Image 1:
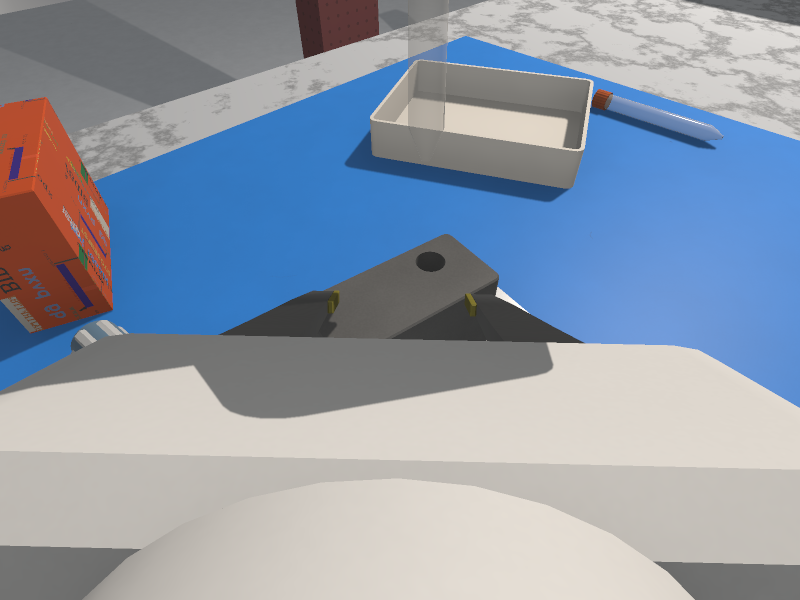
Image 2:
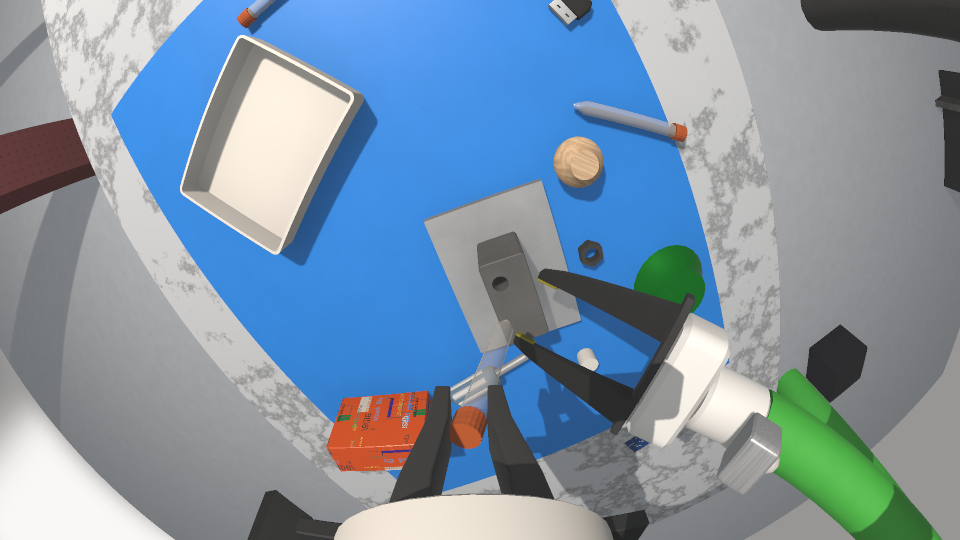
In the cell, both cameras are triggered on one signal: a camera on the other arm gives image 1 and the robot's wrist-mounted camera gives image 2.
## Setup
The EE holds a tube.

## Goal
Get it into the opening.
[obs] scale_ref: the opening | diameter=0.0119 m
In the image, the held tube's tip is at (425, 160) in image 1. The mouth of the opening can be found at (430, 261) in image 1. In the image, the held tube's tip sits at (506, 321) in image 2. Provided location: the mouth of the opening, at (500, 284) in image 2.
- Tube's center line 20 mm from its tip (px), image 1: (426, 94)
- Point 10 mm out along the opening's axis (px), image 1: (431, 242)
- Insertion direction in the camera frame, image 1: [0.01, 0.68, 0.73]
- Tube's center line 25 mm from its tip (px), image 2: (499, 342)
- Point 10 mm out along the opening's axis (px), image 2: (501, 290)
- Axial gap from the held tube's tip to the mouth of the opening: 45.2 mm
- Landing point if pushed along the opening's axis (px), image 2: (500, 288)
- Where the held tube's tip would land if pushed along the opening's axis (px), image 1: (422, 263)

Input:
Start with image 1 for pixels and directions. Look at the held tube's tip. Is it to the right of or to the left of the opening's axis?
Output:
Left

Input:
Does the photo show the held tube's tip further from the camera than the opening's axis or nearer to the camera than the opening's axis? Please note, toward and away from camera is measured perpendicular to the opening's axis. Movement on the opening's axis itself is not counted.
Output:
Nearer

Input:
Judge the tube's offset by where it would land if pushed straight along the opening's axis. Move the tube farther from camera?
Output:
Yes

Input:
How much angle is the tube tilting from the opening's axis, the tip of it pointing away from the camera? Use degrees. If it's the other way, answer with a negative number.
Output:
-16

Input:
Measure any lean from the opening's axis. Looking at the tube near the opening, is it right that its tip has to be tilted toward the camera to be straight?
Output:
No

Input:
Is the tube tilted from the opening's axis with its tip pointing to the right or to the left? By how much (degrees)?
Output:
1° right

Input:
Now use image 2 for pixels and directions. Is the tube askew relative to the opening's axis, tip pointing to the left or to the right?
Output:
Right

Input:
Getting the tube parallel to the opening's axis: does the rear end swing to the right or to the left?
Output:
Right
